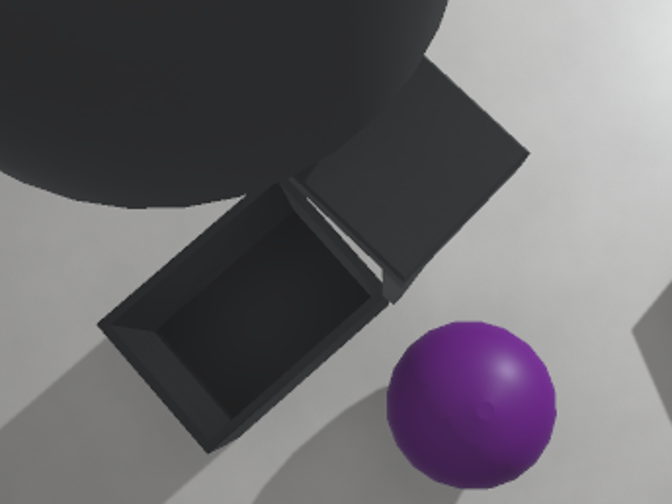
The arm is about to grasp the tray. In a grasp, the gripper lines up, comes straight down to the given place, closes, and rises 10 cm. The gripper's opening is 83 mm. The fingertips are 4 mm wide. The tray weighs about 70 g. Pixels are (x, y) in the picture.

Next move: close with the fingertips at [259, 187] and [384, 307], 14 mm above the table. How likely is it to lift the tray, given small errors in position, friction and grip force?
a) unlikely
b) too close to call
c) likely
b
